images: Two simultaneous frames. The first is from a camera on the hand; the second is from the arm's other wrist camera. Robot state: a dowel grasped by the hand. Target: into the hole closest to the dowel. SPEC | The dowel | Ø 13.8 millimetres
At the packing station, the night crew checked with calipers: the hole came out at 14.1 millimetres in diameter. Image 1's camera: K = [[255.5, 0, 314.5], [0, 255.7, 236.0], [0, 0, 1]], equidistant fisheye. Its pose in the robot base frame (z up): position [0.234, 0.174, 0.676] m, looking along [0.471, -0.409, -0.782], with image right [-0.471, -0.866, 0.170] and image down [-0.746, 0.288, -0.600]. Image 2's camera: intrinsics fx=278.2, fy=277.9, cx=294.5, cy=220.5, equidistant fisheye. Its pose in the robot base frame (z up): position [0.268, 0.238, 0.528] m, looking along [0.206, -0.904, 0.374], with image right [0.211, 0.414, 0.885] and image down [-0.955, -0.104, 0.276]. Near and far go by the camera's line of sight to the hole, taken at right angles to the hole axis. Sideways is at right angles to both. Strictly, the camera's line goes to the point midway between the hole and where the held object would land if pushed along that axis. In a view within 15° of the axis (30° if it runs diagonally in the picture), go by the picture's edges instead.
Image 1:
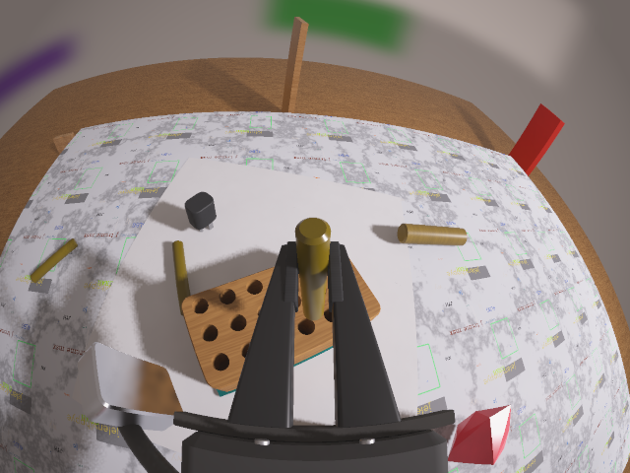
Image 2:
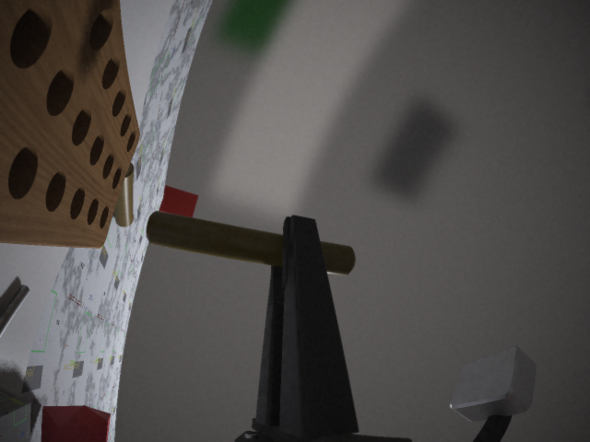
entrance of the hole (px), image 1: (306,326)
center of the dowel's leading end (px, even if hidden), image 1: (313,311)
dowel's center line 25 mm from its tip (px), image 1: (313,297)
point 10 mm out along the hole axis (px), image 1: (308,322)
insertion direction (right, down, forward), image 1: [-0.17, 0.60, 0.78]
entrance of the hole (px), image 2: (77,203)
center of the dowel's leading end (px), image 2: (149,226)
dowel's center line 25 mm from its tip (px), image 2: (208,237)
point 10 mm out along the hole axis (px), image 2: (97,209)
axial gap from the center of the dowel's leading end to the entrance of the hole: 34.1 mm
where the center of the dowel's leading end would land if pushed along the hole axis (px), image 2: (77,203)
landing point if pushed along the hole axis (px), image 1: (306,326)
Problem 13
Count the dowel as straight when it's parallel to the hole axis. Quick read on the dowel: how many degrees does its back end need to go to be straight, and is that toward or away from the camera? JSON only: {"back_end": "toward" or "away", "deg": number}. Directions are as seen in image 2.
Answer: {"back_end": "away", "deg": 8}
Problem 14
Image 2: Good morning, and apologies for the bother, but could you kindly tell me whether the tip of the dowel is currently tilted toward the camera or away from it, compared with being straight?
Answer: Away
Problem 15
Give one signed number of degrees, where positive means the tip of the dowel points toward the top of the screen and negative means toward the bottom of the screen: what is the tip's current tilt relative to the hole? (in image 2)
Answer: -5
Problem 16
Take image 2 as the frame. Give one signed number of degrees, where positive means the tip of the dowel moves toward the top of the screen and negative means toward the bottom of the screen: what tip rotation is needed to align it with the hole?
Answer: 5
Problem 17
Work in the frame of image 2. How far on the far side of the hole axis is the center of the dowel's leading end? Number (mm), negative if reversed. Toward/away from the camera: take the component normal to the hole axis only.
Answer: -0.1
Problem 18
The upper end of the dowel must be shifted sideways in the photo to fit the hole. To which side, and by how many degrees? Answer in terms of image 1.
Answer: Right, 9°
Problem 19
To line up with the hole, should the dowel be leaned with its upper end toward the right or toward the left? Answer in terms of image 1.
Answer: Its upper end should be leaned toward the right.
